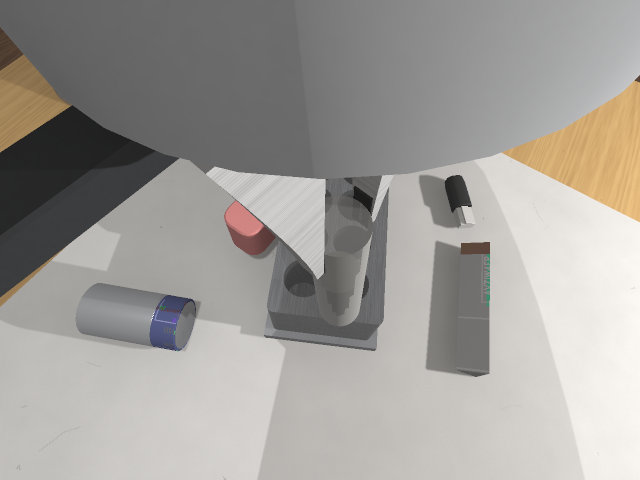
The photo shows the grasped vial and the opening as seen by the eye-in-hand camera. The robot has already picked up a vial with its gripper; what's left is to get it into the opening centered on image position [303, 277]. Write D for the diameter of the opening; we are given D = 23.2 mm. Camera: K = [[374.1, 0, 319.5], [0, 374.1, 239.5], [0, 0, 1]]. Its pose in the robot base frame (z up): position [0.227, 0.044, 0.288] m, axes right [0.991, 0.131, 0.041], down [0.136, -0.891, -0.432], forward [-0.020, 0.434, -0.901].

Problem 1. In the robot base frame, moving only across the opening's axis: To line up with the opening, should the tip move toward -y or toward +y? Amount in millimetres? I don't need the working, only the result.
+y, 16 mm
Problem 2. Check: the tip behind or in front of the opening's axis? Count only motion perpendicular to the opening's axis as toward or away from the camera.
In front
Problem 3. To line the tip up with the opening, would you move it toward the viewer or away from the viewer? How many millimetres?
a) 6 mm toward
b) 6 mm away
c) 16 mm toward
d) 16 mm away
d
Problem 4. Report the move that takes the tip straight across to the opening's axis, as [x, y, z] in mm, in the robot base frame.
[-21.9, 15.7, 0.0]
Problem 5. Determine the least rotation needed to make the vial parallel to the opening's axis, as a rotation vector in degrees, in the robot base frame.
[0, 5, 0]
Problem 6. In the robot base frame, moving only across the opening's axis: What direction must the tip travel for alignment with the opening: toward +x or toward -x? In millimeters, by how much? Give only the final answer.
-x, 22 mm
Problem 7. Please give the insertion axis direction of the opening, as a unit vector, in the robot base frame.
[0.00, 0.00, -1.00]
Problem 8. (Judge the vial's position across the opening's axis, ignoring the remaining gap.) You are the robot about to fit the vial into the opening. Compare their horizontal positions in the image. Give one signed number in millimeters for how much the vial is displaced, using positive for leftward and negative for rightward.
-22 mm
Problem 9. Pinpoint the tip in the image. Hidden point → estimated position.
(339, 306)
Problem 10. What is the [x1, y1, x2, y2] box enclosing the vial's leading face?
[321, 288, 357, 324]
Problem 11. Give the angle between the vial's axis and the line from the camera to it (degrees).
16 degrees
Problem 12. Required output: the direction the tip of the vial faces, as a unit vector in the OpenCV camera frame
[0.05, 0.44, 0.90]
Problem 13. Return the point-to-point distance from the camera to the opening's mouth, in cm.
21.7 cm
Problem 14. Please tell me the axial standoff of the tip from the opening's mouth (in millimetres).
7 mm
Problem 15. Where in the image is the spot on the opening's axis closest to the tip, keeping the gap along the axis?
(303, 273)
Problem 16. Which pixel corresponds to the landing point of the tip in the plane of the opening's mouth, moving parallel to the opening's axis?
(338, 309)
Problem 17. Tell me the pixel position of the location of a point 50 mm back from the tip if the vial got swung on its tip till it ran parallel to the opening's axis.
(349, 273)
